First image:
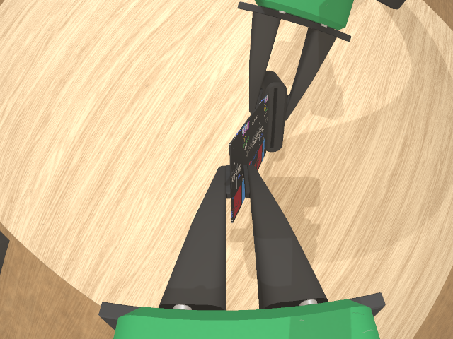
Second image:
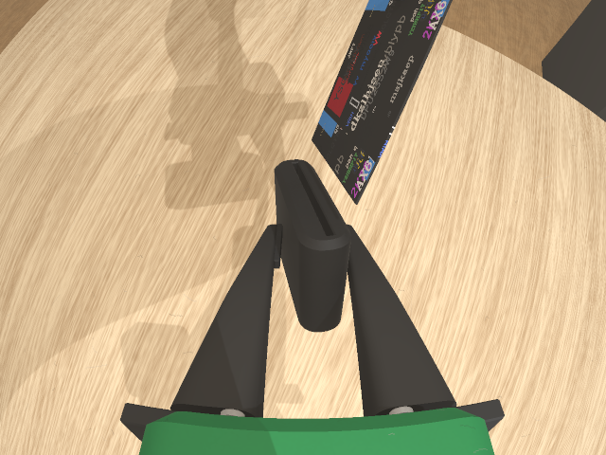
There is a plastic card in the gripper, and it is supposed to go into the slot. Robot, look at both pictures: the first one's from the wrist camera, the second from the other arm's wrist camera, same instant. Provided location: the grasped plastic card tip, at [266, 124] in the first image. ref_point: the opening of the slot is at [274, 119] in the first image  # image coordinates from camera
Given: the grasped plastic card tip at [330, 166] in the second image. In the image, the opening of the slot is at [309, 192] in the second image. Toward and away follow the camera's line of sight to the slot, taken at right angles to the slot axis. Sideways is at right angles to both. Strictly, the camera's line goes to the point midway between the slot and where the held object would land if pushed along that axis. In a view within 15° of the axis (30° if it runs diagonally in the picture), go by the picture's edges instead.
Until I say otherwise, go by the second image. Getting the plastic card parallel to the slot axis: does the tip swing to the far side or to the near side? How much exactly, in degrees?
6° to the far side
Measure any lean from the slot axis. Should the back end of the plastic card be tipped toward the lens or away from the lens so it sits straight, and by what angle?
Toward the lens, 6°
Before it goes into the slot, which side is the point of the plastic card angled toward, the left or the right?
It's angled toward the left.
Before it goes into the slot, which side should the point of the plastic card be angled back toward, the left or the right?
It should be angled back toward the right.
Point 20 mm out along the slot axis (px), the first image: [278, 130]
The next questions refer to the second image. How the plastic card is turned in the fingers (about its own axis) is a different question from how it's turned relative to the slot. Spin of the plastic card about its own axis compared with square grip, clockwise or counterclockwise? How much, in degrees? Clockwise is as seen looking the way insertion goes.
0°
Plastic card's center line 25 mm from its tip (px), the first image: [259, 137]
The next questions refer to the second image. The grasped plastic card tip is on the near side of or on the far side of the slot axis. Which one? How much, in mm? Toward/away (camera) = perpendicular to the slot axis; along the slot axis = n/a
1.5 mm to the far side
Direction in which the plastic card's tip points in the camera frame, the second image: [-0.35, 0.80, 0.49]
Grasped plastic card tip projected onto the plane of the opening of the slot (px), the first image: [265, 119]
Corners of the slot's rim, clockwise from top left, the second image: [292, 162], [297, 162], [334, 234], [326, 235]
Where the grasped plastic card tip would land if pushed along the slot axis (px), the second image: [329, 191]
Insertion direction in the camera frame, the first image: [0.00, -0.58, 0.82]
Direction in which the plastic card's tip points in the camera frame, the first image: [0.35, -0.54, 0.76]
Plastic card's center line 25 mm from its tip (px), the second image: [356, 106]
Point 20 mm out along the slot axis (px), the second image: [310, 144]
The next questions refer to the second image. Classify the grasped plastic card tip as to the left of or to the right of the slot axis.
Right
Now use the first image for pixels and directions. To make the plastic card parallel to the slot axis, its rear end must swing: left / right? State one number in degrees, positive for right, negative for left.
19
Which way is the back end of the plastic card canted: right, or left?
It's canted left.
